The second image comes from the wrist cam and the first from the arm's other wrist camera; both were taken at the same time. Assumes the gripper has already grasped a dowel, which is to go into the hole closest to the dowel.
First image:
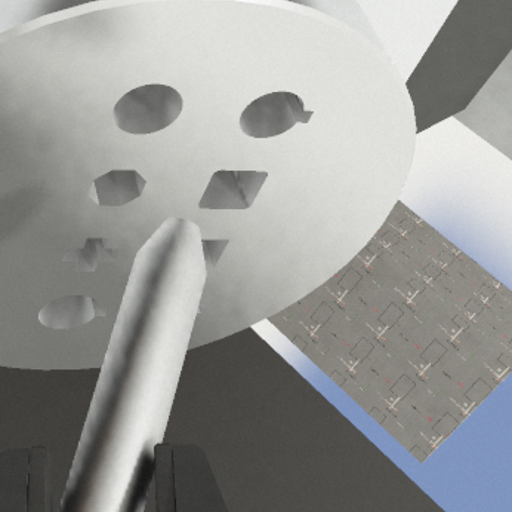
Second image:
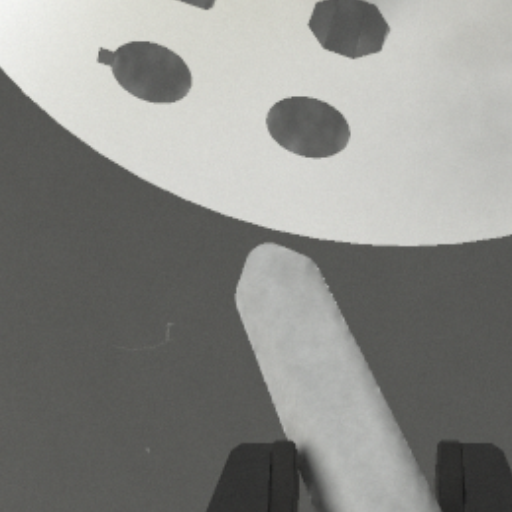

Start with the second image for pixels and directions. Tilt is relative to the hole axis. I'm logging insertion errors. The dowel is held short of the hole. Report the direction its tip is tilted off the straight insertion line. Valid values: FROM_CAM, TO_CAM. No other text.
FROM_CAM

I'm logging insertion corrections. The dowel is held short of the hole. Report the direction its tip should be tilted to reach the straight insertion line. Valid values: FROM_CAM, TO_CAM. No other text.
TO_CAM

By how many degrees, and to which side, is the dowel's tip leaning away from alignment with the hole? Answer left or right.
23 degrees, left
